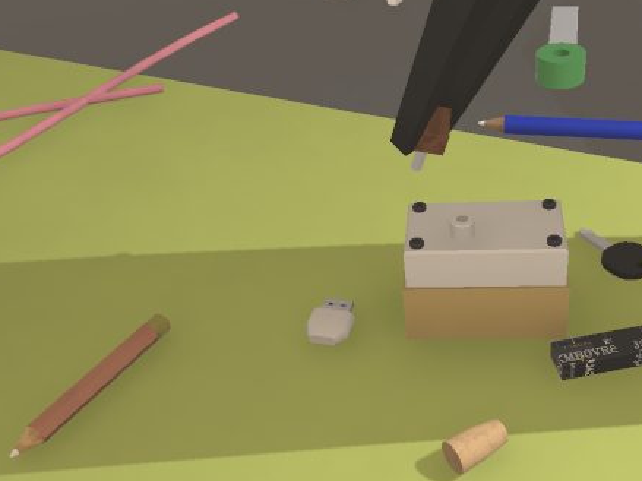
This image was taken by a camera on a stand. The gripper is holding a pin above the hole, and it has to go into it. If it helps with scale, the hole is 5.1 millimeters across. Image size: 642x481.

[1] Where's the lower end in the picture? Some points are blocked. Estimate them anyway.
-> (416, 167)
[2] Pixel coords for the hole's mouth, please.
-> (462, 218)
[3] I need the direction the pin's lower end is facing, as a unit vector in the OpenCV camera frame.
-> [-0.15, 0.43, 0.89]
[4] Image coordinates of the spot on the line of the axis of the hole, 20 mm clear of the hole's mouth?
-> (461, 179)
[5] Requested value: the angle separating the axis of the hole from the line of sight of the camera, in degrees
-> 55
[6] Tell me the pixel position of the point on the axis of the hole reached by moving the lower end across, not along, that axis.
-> (461, 182)
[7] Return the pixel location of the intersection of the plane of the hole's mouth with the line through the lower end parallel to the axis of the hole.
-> (418, 202)
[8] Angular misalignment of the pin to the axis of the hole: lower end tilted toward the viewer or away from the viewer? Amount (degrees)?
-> 26° away
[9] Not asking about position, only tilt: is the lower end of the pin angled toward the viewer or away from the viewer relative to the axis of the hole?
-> Away
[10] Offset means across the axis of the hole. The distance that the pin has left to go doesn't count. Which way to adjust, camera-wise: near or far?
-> Near.
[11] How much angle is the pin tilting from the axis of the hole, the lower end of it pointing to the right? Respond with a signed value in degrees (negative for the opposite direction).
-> -14
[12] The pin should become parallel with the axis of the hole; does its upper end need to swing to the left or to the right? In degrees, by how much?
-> 14° left
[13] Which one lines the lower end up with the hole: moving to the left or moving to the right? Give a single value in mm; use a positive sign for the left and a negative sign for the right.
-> -18.5
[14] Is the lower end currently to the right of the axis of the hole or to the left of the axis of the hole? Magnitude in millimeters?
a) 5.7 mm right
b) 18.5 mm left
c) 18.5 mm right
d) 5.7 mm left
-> b
